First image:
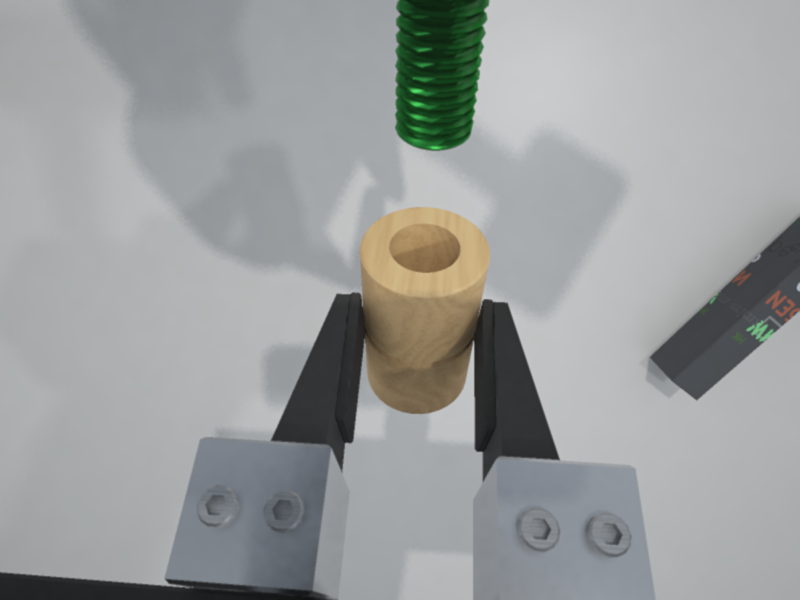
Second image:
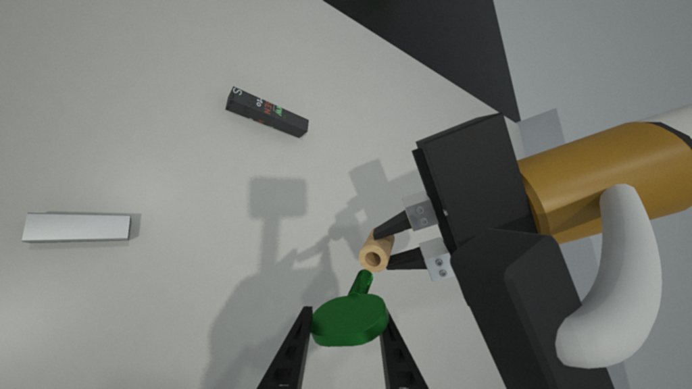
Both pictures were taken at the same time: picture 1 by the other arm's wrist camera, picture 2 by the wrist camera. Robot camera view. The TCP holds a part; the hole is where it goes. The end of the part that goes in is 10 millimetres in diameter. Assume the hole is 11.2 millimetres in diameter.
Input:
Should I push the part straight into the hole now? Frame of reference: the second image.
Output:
Yes. It's lined up and straight, so guide it straight in.
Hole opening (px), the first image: (424, 247)
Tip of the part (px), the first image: (433, 130)
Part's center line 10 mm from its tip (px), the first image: (439, 51)
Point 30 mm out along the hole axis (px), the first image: (437, 55)
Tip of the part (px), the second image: (365, 276)
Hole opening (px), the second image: (372, 259)
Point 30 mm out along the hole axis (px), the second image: (361, 285)
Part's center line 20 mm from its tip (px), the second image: (356, 297)
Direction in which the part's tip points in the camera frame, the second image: [0.31, -0.27, 0.91]
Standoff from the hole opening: 20.4 mm
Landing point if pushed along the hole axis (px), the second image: (372, 259)
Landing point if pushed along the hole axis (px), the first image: (425, 247)
